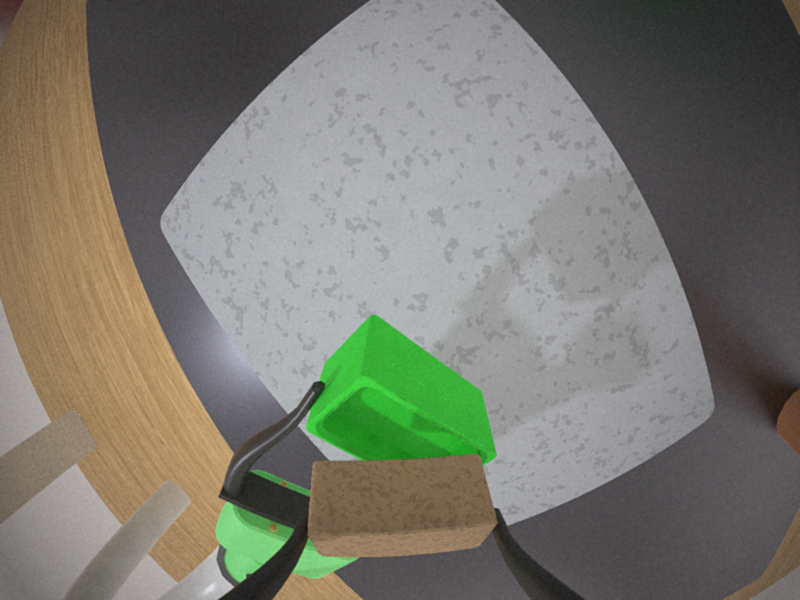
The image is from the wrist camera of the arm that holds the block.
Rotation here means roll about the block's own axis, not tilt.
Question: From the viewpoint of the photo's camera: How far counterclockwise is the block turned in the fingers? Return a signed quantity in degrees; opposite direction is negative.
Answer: -3
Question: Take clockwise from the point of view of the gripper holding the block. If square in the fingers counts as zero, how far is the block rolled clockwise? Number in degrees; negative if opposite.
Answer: 3
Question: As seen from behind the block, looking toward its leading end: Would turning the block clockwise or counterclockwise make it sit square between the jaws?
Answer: counterclockwise
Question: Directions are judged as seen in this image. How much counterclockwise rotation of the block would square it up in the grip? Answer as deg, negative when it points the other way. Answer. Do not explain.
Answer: 3
